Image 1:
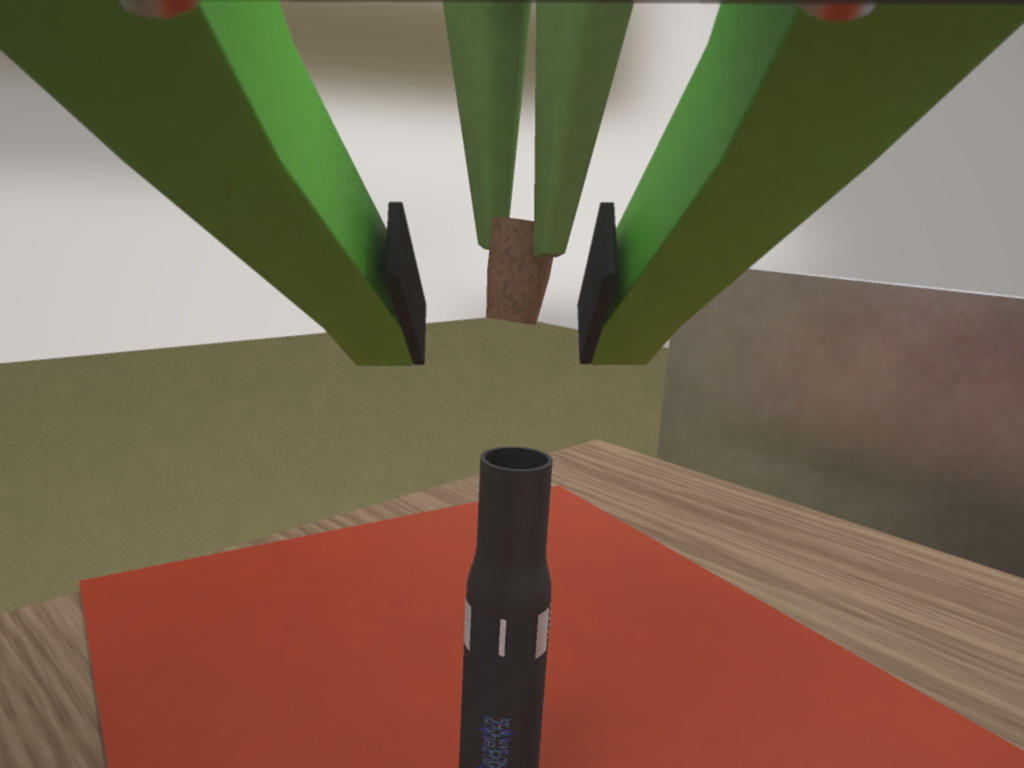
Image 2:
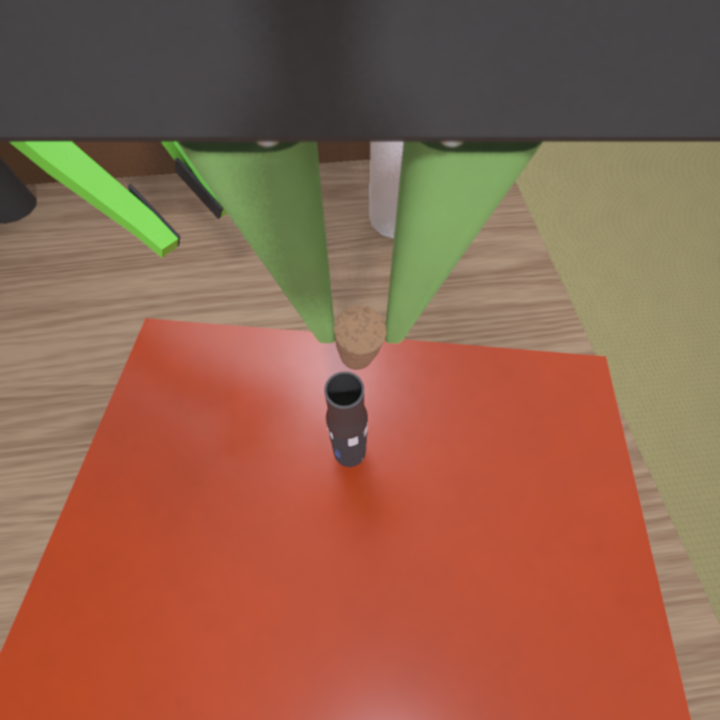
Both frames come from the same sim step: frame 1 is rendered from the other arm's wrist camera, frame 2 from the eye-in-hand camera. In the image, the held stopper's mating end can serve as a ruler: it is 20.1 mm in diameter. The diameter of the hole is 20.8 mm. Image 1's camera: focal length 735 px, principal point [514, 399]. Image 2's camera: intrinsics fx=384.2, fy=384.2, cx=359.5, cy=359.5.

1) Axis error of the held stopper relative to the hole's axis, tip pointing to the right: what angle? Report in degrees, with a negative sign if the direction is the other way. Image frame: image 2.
-3
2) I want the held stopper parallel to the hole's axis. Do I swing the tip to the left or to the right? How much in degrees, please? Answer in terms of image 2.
Right, 3 degrees
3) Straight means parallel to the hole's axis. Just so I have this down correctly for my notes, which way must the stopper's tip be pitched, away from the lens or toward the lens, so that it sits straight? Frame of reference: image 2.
Toward
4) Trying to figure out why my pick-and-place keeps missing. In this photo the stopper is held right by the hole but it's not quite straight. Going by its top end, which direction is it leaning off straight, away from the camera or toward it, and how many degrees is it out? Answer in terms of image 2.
Toward the camera, 10°
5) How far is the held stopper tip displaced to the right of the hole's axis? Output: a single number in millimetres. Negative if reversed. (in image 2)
7
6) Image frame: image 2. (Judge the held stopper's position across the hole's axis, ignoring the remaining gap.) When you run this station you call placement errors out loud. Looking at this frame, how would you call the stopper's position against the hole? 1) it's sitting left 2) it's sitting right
2
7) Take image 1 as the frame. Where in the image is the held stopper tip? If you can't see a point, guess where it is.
[511, 321]
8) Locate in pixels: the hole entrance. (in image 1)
[516, 458]
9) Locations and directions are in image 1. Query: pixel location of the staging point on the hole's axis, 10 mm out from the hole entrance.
[518, 428]
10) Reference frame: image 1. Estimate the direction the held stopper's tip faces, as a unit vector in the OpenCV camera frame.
[-0.15, 0.98, 0.11]
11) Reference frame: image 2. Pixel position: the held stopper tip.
[356, 353]
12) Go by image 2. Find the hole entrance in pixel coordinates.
[344, 389]
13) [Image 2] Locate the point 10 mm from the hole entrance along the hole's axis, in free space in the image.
[343, 382]
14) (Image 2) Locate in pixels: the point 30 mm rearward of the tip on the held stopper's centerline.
[360, 329]
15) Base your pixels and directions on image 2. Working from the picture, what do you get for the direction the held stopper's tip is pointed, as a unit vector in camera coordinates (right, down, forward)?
[-0.06, 0.31, 0.95]
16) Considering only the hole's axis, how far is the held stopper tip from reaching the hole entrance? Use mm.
44 mm
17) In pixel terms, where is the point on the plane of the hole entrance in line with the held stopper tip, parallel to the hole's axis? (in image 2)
[357, 390]
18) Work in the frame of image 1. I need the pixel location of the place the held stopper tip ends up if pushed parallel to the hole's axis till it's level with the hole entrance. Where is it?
[504, 451]
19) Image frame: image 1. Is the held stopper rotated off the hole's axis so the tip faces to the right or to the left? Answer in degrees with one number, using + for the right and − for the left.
-6
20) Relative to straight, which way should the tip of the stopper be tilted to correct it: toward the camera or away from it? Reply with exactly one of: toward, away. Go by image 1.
away
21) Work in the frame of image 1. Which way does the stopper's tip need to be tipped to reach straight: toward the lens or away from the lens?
Away from the lens, by 9°.
